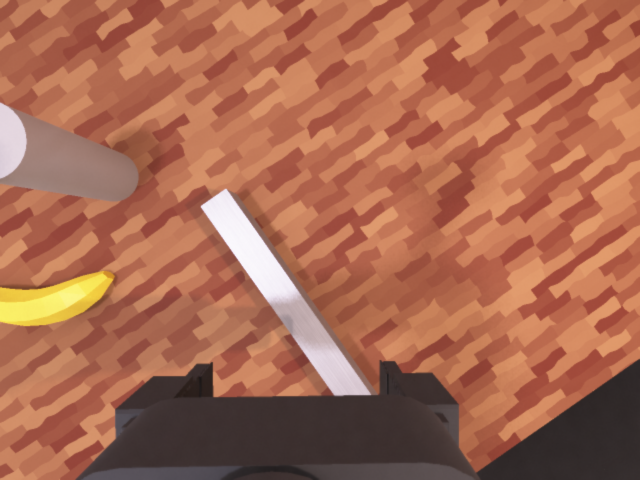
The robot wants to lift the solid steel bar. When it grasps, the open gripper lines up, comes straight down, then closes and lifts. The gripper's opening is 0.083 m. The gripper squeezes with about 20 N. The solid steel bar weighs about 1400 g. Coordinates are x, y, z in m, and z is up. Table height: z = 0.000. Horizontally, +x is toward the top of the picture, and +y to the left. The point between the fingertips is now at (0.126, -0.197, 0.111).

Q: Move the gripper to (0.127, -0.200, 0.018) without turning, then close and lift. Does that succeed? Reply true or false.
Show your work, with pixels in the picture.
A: Open fingertips: (256, 323) and (357, 322)
Their height above the table: 0.018 m
Way in: clear.
The fingers overlap it by 0.013 m from their tips.
They meet a corner or a slope.
That's too steep for friction to hold.
Answer: false

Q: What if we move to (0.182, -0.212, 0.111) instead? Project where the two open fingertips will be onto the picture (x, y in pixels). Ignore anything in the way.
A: (243, 272) and (409, 270)

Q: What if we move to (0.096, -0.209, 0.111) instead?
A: (237, 444) and (402, 441)

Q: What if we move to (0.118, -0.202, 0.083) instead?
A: (237, 373) and (377, 371)

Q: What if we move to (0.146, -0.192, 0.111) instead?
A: (203, 344) and (369, 342)

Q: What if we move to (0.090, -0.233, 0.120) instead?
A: (284, 469) and (459, 465)

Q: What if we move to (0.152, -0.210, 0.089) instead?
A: (248, 320) and (393, 318)

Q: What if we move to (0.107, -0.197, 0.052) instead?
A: (243, 367) and (360, 366)

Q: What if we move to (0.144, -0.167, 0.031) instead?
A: (210, 307) and (317, 306)
